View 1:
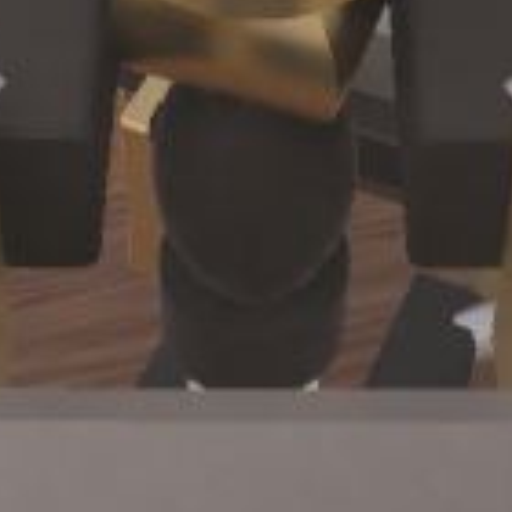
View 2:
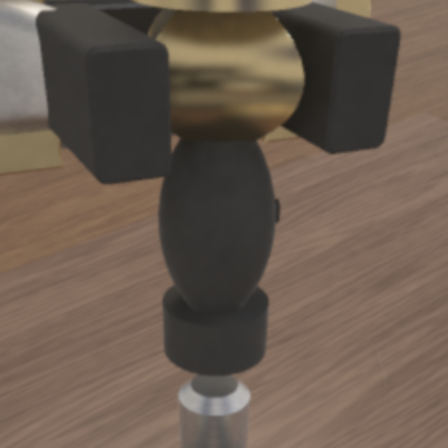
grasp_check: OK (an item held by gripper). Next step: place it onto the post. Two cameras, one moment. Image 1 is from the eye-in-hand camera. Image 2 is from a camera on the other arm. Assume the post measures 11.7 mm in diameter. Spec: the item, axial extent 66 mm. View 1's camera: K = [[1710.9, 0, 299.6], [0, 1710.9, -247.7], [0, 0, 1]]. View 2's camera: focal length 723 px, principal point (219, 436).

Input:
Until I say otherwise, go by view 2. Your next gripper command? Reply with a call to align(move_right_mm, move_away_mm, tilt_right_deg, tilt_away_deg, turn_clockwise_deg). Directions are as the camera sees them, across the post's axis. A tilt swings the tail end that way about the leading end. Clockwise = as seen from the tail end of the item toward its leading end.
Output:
align(0.0, 0.0, 0, 0, 0)
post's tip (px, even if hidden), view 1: (253, 364)
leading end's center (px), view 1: (253, 319)
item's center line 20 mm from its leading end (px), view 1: (255, 167)
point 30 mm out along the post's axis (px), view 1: (255, 139)
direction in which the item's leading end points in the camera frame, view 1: [-0.02, 0.80, 0.60]
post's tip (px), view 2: (214, 384)
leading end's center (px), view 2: (215, 349)
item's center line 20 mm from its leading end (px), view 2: (216, 225)
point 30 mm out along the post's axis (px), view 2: (217, 202)
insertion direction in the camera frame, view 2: [-0.02, 0.78, 0.62]
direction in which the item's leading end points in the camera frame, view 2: [-0.02, 0.78, 0.62]
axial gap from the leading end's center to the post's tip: 6.7 mm
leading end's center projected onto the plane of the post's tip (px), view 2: (214, 384)
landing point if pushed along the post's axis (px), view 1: (253, 364)
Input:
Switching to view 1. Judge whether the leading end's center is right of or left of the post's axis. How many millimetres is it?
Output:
0.0 mm
